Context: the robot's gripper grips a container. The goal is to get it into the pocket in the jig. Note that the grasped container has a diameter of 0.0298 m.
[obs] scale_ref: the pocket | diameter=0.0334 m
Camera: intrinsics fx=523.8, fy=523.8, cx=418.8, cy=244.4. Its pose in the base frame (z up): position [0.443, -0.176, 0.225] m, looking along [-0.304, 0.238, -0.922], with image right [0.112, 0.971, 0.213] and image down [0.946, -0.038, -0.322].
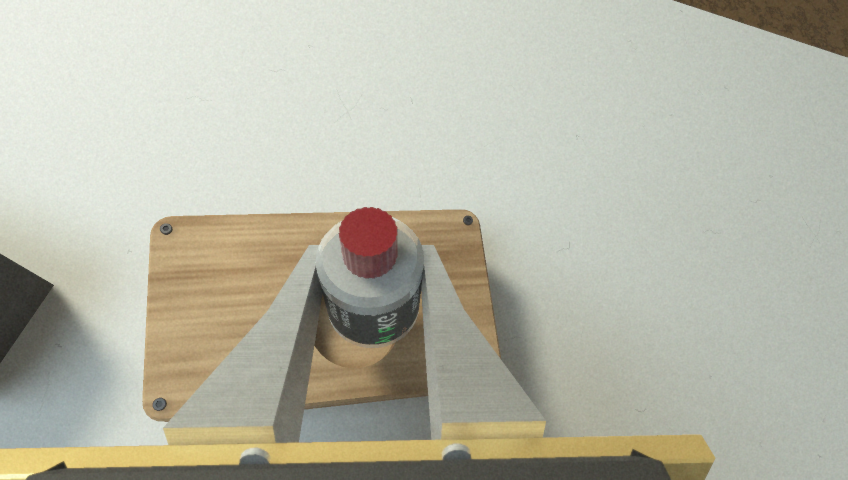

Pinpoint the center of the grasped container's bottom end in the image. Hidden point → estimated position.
(373, 306)

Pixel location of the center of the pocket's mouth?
(355, 321)

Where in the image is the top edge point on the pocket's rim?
(356, 277)

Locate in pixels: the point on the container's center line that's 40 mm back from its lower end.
(369, 245)

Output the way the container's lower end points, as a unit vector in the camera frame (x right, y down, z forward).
[-0.04, 0.51, 0.86]

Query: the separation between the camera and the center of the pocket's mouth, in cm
19.4 cm

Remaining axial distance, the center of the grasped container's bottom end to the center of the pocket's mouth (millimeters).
Can't tell exactly when looking along the axis: probably 14 to 34 mm. A side view would help.

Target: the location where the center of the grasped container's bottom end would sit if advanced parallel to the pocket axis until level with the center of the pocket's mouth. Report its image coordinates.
(366, 318)

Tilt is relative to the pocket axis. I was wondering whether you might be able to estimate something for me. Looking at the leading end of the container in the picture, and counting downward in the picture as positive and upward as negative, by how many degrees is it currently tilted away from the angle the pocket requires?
+12°

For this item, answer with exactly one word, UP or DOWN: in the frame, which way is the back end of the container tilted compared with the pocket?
UP

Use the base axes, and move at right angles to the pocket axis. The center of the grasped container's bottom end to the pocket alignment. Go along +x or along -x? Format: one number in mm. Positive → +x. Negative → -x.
0.7

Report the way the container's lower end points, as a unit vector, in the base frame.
[0.22, 0.14, -0.97]

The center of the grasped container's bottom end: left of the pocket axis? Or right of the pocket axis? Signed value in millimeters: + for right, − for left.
4.1

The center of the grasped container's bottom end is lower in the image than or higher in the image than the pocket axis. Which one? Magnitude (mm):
higher, 1.1 mm

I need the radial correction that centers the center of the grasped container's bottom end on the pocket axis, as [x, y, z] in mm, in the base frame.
[0.7, -4.2, 0.0]
